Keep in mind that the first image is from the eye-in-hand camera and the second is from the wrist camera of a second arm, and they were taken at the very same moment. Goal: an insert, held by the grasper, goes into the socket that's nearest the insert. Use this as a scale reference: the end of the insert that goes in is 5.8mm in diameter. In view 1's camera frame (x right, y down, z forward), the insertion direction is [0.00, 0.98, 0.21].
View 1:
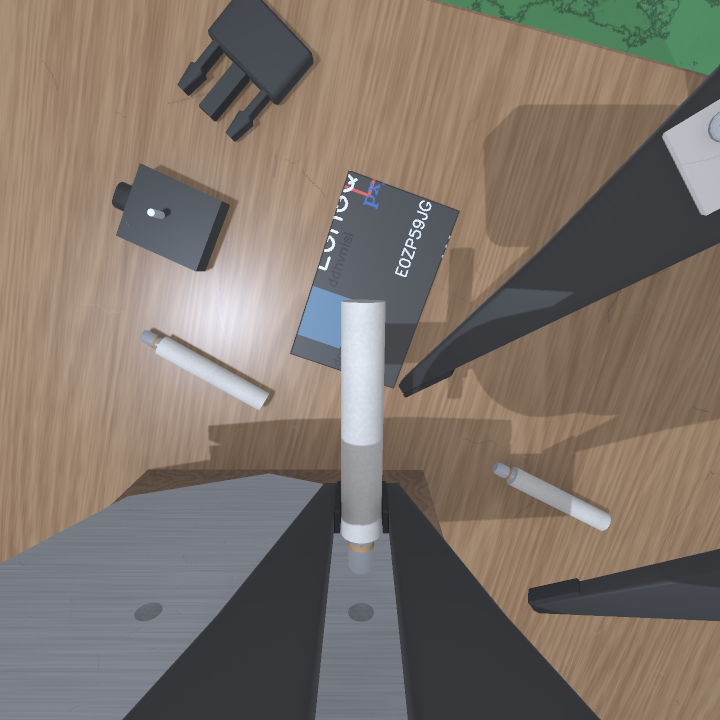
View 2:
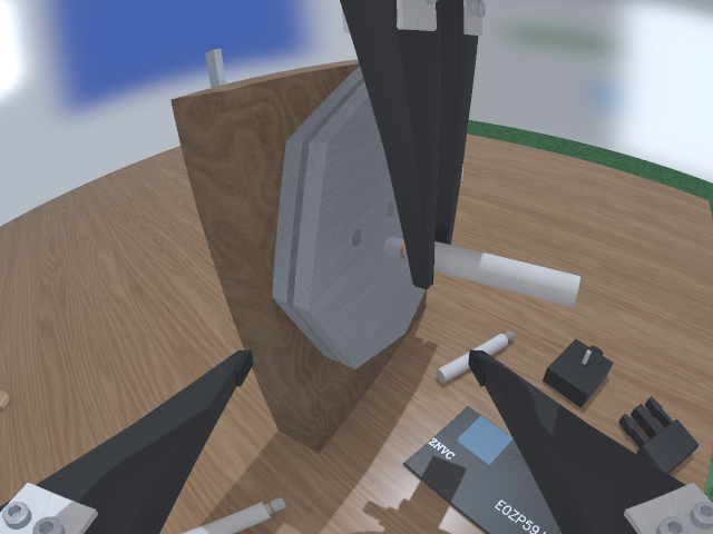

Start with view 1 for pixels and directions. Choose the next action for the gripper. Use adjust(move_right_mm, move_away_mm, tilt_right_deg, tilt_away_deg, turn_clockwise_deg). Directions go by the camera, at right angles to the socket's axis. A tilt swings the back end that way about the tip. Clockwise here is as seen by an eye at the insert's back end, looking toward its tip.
adjust(0.1, 0.0, 0, 0, 0)
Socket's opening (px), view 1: (361, 612)
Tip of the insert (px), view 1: (360, 568)
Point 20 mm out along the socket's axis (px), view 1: (361, 535)
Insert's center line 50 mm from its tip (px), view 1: (362, 355)
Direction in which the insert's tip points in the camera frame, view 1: [-0.01, 0.98, 0.21]
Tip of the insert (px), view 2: (387, 244)
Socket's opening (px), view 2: (356, 238)
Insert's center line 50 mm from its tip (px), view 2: (539, 282)
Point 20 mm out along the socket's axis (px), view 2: (410, 250)
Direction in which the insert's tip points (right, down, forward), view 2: [-0.85, -0.23, 0.48]
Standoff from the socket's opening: 12 mm
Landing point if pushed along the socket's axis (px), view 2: (357, 237)
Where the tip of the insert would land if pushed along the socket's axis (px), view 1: (360, 612)
